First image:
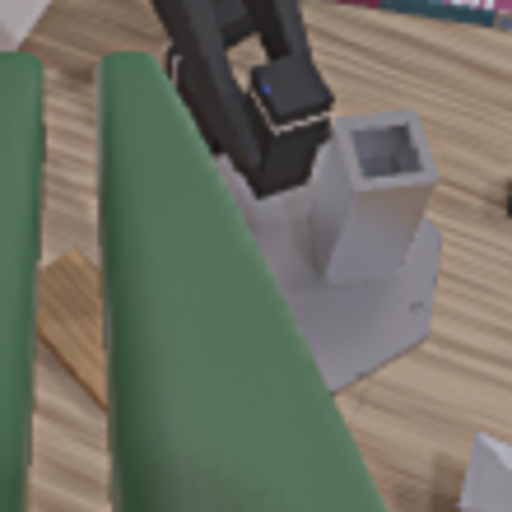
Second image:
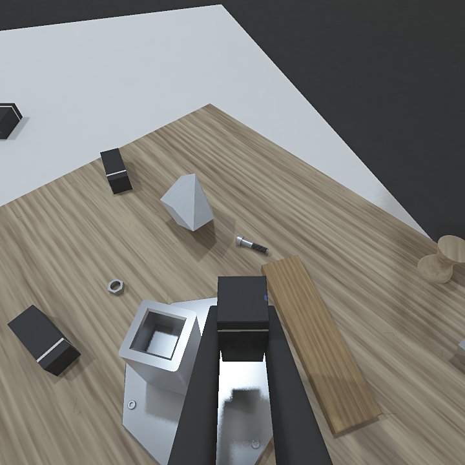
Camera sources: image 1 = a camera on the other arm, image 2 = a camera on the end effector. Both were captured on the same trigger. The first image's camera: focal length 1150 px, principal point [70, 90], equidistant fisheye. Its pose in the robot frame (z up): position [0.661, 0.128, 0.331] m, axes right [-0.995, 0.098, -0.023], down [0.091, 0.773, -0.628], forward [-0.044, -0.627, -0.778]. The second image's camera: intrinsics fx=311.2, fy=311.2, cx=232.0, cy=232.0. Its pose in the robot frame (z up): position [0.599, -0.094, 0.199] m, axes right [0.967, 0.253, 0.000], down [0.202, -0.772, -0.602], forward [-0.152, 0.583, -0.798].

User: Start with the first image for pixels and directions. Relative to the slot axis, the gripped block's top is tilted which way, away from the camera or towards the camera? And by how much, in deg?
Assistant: 1 degree towards
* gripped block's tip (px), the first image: [269, 169]
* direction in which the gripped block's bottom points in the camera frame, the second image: [0.02, 0.63, 0.78]
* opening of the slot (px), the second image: [158, 332]
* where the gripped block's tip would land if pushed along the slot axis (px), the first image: [268, 174]
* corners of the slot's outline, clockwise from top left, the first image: [351, 128], [405, 122], [421, 169], [365, 176]
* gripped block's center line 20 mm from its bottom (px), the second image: [242, 323]
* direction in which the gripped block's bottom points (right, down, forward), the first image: [-0.01, 0.61, 0.79]
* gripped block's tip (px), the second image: [242, 342]
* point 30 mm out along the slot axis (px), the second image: [143, 304]
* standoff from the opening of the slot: 2.5 mm
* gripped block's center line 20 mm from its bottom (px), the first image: [280, 129]
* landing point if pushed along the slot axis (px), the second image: [242, 343]
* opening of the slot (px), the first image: [385, 149]
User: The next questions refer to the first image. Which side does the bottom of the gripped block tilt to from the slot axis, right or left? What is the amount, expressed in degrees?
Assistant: 2 degrees left
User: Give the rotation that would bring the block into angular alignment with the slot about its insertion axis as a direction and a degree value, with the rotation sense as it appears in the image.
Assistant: clockwise 15 deg
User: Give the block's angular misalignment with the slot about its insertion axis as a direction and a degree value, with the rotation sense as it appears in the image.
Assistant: anticlockwise 15 deg
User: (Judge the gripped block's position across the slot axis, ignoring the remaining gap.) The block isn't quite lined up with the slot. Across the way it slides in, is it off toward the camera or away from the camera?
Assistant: toward
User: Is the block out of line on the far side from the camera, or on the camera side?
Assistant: On the camera side, 20.1 mm.
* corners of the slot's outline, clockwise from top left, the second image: [148, 310], [184, 319], [169, 357], [132, 347]
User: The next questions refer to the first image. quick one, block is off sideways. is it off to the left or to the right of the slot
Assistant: to the left
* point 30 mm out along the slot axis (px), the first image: [406, 84]
